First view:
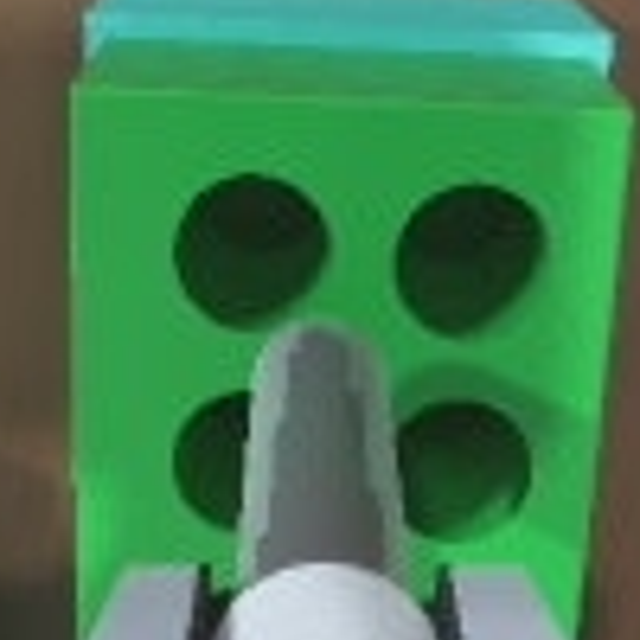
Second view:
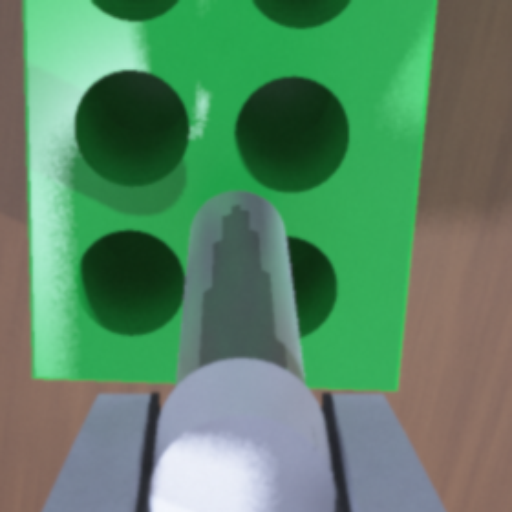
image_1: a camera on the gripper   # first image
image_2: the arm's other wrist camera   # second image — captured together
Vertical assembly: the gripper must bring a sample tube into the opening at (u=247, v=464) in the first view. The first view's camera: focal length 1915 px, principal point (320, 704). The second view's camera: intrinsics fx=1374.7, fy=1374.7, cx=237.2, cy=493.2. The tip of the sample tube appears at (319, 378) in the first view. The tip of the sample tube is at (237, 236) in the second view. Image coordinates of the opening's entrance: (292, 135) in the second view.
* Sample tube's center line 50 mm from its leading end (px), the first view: (322, 540)
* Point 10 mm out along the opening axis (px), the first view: (244, 492)
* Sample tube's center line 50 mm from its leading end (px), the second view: (239, 347)
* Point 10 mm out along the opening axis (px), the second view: (295, 149)
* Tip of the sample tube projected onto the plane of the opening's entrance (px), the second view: (236, 220)
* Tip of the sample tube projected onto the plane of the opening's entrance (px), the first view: (319, 354)

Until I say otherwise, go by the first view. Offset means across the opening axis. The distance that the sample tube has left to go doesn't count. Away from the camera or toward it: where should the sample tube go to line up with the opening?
Away from it

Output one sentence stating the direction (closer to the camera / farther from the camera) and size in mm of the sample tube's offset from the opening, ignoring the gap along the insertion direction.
The sample tube is 14.1 mm closer to the camera.

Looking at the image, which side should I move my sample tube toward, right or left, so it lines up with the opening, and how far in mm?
Left, 7.8 mm

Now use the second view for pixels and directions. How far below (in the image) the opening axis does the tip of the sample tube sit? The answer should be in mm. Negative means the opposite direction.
13.5
